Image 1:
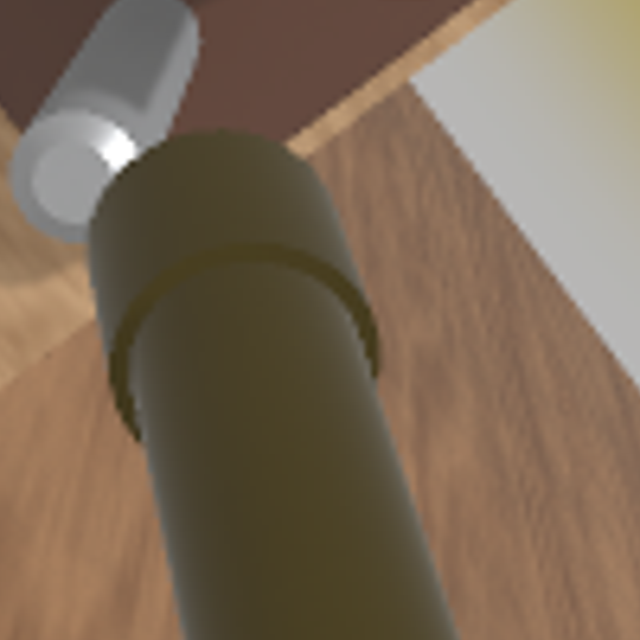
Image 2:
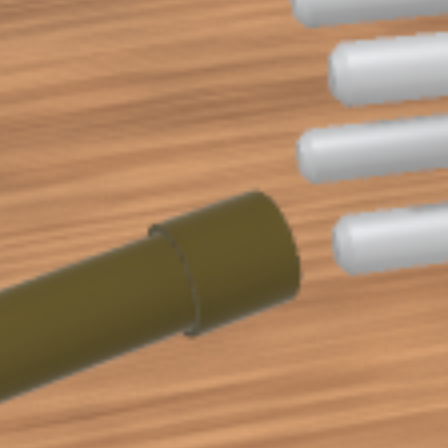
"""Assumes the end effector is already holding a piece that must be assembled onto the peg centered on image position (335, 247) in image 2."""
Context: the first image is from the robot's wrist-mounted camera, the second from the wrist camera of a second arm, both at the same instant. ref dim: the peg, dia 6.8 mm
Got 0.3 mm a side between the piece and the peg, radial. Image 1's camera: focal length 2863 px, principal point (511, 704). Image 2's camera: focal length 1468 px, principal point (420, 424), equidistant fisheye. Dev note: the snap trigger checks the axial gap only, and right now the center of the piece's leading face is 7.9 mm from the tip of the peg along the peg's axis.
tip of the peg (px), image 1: (74, 183)
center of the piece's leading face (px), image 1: (213, 244)
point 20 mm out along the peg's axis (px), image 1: (29, 268)
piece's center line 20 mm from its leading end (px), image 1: (271, 459)
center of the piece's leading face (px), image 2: (273, 244)
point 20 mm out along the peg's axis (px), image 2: (158, 272)
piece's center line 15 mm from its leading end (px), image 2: (145, 291)
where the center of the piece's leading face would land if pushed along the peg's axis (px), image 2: (345, 234)
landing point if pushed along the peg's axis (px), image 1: (222, 212)

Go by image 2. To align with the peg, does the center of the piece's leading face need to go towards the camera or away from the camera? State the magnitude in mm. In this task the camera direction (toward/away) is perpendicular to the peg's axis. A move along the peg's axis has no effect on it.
7.6 mm away

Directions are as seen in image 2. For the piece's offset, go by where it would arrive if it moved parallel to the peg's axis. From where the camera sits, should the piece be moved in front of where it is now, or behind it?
behind

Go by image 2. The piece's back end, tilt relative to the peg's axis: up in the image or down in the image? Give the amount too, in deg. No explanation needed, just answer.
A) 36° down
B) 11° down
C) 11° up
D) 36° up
B

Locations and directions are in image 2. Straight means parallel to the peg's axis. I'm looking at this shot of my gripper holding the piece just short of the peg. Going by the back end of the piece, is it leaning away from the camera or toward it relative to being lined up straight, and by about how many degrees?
Toward the camera, 15°

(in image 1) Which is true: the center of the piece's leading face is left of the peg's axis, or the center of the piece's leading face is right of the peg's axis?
right

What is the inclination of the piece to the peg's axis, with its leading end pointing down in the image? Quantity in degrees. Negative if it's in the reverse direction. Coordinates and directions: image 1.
-16

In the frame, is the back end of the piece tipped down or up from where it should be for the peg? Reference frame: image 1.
down
